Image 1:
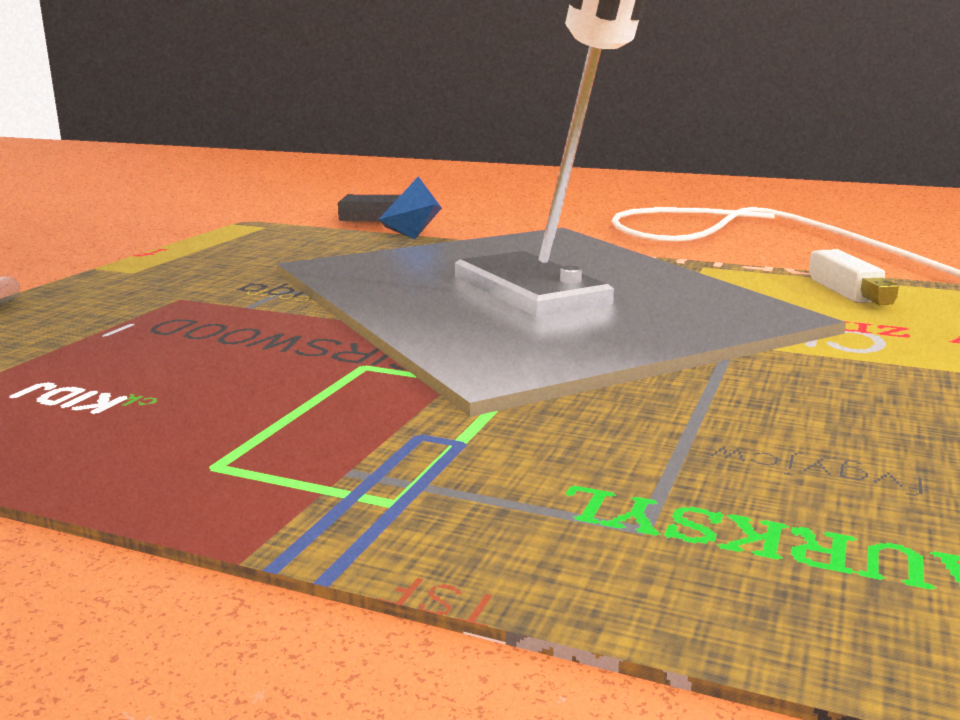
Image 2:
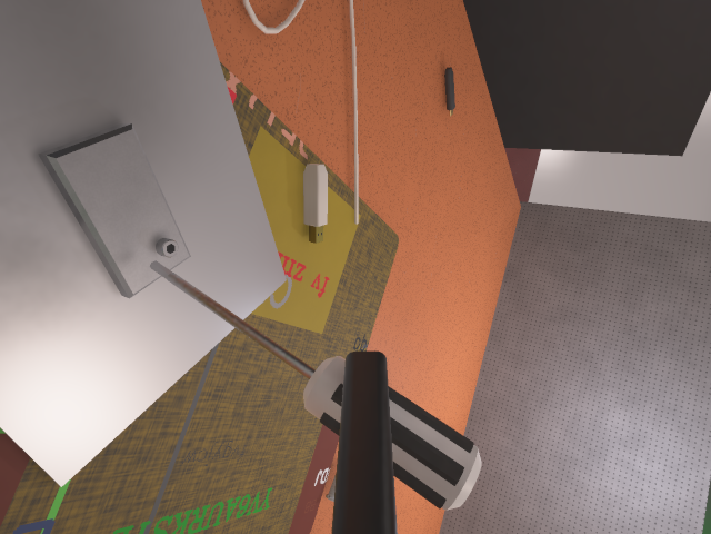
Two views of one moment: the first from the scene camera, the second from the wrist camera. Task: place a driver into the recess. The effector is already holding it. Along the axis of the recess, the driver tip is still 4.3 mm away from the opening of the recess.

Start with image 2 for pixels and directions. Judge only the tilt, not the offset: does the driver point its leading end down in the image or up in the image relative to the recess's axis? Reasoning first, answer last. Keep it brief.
Leading end at [153, 264]
50 mm back along its center line: [247, 329]
If it were straight, that would be at [240, 291]
The difference has a component of 37.3 px down in the image
At about 2.83 px/mm, that's 37.3 / 2.83 = 13.2 mm
Its tail end leans asin(13.2 / 50) = 15° that way, so its leading end points up in the image
Final answer: Up

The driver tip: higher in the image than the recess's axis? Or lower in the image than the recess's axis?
Lower

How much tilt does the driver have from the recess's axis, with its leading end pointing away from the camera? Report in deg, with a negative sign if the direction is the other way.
-16

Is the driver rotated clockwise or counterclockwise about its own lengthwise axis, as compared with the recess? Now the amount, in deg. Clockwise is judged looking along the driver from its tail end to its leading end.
Hard to tell from this view: somewhere between 30 degrees clockwise and 2 degrees clockwise. I'd look again from closer, or from another side.

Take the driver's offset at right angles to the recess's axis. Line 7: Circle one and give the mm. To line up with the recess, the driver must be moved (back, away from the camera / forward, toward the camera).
Back, away from the camera, 8.4 mm

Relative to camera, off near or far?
Near

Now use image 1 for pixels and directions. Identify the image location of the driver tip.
[543, 260]

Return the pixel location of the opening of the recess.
[571, 268]

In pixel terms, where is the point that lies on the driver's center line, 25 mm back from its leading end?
[558, 200]

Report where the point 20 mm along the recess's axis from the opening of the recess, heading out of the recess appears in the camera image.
[572, 214]

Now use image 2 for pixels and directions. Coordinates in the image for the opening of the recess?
[170, 248]

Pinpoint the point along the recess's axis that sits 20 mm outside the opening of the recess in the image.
[201, 256]

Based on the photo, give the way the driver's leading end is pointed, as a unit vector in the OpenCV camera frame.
[-0.83, -0.48, 0.27]

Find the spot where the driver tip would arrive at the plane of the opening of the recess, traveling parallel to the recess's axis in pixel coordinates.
[146, 262]

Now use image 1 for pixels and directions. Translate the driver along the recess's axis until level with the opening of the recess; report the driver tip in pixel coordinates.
[543, 271]
